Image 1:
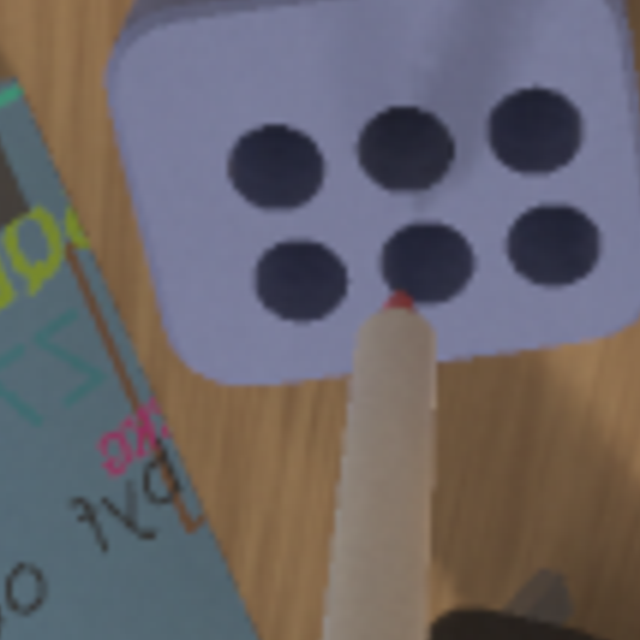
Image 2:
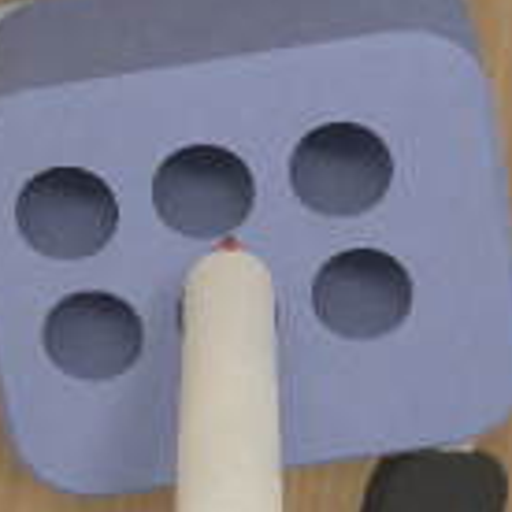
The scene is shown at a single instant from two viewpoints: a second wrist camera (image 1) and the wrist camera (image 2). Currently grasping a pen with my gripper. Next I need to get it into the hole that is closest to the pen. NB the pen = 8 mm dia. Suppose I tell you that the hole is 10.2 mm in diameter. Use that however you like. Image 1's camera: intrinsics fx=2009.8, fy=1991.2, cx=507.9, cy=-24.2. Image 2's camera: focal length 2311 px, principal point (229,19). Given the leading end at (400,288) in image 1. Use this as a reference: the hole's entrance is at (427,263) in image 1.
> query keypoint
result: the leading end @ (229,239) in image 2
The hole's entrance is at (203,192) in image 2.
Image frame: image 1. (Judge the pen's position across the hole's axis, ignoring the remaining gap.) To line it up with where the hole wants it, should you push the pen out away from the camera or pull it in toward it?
Push out

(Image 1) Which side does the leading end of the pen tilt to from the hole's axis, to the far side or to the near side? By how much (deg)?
0°

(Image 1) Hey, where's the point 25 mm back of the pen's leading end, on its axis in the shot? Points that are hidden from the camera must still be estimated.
(390,425)

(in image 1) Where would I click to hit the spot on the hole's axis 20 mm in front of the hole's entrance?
(421,363)

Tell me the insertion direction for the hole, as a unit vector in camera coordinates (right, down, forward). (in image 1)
[-0.01, -0.36, 0.93]

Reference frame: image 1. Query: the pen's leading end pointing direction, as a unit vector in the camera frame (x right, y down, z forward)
[-0.01, -0.36, 0.93]

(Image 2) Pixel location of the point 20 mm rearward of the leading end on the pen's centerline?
(229,337)

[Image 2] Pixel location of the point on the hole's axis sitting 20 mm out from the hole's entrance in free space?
(201,282)

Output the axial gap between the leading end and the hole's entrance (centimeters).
0.8

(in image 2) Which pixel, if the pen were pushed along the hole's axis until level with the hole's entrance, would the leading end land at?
(229,205)

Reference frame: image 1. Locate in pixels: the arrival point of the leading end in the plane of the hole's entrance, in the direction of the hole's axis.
(403,251)
